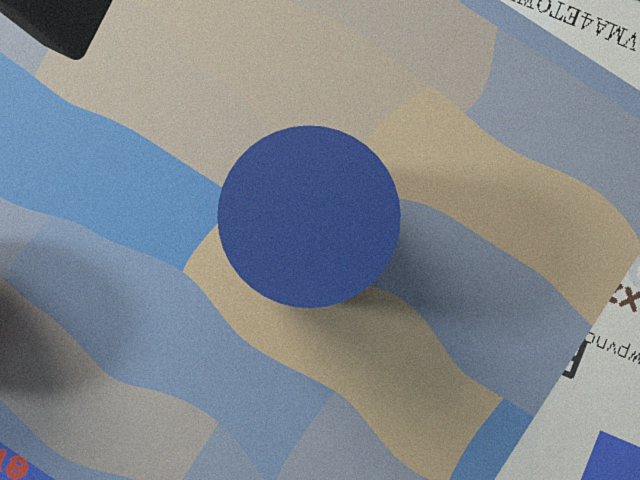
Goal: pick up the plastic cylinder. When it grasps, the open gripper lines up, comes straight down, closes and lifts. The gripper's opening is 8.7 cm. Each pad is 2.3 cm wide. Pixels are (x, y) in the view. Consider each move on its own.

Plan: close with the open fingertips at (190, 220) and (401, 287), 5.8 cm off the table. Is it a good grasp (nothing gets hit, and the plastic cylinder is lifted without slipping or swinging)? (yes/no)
yes

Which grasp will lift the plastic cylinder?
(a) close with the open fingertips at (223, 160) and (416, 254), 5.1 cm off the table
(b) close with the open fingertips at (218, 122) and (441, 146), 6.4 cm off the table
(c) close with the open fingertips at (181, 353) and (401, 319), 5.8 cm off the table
(a)

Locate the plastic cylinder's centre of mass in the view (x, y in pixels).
(310, 224)

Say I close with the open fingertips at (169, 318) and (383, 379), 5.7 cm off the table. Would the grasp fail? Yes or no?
Yes

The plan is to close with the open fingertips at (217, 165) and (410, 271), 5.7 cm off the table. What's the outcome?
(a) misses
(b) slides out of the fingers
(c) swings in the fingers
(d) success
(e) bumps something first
d

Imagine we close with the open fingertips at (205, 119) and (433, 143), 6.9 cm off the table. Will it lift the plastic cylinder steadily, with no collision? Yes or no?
No

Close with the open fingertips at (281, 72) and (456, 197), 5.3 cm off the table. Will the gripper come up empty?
Yes.

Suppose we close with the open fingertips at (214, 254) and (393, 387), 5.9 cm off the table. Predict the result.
A finger hits the plastic cylinder on the way in.

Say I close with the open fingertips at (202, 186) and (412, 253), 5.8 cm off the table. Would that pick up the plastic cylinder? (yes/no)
yes

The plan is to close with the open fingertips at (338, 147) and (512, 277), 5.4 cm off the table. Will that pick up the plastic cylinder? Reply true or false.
false
